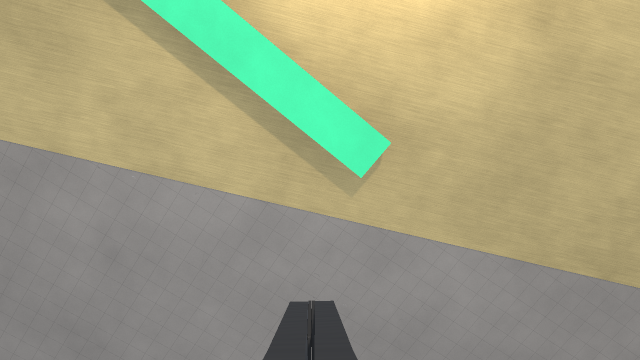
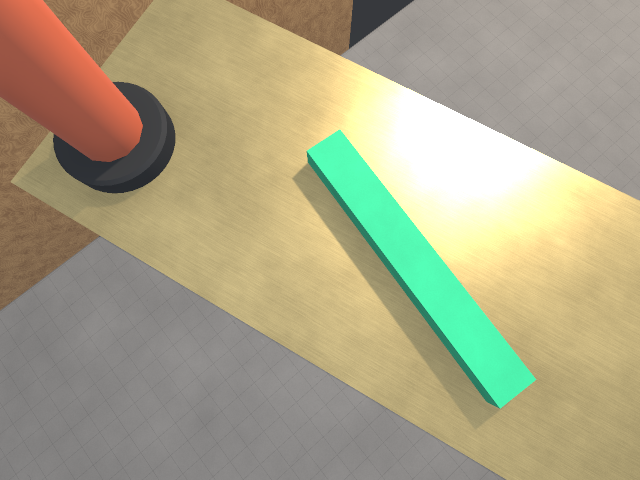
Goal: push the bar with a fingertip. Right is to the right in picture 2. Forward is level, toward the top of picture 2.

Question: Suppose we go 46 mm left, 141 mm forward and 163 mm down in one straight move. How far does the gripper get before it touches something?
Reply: About 193 mm
